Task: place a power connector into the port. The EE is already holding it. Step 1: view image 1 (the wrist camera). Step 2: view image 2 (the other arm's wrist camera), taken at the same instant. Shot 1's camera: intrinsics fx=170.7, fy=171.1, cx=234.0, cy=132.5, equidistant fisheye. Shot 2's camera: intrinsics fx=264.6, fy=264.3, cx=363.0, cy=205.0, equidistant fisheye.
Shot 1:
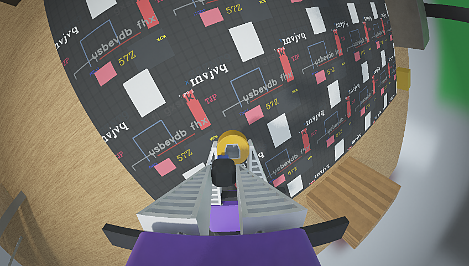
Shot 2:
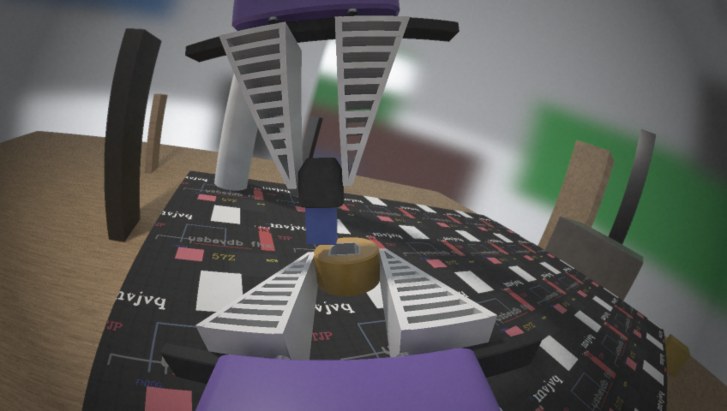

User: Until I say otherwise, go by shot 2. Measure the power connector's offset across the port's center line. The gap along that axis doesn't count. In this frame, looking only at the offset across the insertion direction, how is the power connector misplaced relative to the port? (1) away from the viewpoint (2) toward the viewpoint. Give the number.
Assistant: 2

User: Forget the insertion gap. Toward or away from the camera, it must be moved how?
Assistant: Away from the camera

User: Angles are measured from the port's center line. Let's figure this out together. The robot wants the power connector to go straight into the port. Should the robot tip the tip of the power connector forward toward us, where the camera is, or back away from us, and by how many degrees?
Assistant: Back away from us, 4.4 degrees.

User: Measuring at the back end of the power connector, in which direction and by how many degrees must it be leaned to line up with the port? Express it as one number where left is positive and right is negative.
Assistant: +2.8°

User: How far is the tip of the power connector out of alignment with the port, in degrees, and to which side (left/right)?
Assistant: 2.8 degrees, left

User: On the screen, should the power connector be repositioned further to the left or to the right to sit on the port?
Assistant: It should be repositioned further to the right.

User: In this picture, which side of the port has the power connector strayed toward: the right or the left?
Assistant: It has strayed toward the left.

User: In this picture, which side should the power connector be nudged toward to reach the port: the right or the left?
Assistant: It should be nudged toward the right.
